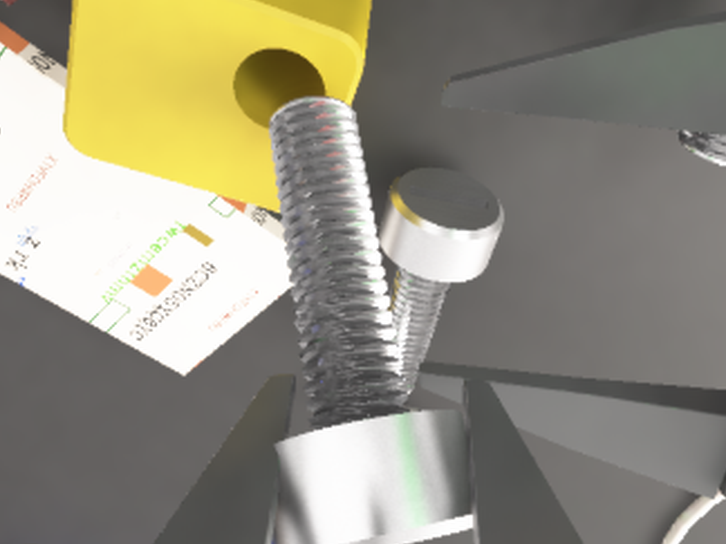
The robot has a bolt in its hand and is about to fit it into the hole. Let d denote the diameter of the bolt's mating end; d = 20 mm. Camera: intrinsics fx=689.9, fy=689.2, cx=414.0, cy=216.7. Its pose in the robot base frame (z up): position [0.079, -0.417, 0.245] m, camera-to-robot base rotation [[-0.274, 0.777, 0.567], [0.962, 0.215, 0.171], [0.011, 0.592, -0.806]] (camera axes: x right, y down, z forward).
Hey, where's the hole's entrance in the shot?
(279, 91)
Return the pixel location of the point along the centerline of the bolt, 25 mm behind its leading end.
(327, 217)
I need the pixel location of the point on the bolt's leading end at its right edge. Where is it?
(350, 119)
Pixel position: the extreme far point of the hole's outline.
(269, 129)
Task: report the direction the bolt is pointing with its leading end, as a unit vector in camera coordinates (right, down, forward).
[-0.20, -0.90, 0.39]
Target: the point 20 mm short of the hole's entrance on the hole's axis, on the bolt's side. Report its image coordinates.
(265, 134)
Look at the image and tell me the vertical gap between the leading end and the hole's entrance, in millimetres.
4.9
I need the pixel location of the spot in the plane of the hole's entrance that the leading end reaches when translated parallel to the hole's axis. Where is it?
(314, 108)
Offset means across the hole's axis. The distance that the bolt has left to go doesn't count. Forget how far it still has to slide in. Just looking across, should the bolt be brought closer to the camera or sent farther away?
closer
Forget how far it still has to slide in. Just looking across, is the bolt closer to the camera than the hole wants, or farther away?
farther away
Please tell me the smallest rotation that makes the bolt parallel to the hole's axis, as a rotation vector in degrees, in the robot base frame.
[19, -25, 0]
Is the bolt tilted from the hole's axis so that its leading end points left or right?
left
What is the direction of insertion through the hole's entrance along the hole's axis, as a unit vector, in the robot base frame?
[0.00, 0.00, -1.00]
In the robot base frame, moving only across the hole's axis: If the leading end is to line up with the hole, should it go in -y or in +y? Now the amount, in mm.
8.4 mm -y
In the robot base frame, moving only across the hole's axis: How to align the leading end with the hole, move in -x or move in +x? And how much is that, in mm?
2.3 mm -x
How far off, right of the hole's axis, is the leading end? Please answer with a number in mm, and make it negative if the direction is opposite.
8.5
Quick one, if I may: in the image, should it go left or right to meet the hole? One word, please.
left
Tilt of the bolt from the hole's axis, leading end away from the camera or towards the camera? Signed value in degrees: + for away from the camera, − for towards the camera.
-25
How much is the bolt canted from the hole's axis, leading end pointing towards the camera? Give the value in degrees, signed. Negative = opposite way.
25
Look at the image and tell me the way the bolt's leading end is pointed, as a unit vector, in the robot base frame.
[-0.42, -0.31, -0.85]
